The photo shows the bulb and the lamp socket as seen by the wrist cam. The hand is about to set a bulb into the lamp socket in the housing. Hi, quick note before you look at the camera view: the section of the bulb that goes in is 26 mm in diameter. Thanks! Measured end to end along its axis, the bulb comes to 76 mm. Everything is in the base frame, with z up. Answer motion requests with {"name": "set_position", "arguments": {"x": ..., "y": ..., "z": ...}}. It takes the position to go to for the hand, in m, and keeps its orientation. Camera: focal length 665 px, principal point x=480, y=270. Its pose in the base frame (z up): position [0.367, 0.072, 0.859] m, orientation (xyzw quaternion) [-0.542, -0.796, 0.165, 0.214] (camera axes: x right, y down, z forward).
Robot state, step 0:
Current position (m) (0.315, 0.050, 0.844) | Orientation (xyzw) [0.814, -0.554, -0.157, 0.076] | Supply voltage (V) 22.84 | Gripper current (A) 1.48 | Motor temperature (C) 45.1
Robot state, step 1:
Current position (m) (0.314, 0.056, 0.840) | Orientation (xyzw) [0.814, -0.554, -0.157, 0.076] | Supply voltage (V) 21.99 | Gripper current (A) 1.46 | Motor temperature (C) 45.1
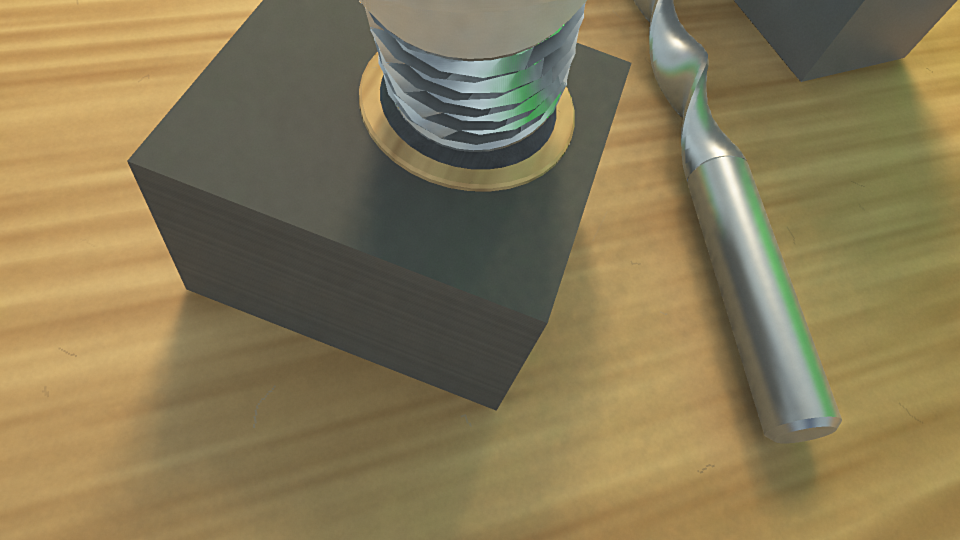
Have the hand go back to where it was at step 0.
{"name": "set_position", "arguments": {"x": 0.315, "y": 0.050, "z": 0.844}}
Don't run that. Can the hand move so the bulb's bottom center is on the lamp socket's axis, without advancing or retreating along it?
{"name": "set_position", "arguments": {"x": 0.314, "y": 0.056, "z": 0.840}}
